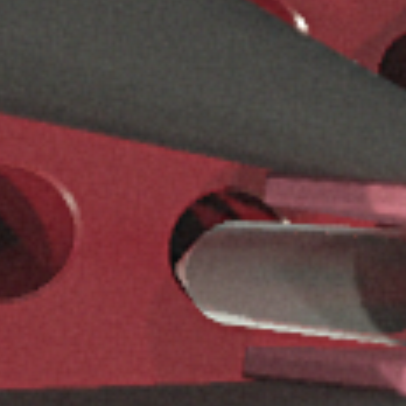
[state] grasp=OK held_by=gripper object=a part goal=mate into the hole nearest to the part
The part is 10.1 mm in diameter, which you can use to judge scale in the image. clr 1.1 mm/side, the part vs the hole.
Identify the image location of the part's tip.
(188, 268)
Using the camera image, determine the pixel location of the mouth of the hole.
(232, 249)
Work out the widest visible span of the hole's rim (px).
119
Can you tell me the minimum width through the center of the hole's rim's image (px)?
116
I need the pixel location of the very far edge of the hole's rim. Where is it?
(289, 254)
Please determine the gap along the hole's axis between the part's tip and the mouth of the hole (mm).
1
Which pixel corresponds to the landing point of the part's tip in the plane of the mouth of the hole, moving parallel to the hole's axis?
(183, 267)
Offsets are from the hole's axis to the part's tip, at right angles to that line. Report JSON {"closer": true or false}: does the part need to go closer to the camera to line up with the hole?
{"closer": false}
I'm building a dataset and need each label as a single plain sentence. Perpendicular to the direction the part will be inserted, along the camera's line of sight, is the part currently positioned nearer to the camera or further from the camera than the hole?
It is positioned nearer to the camera.
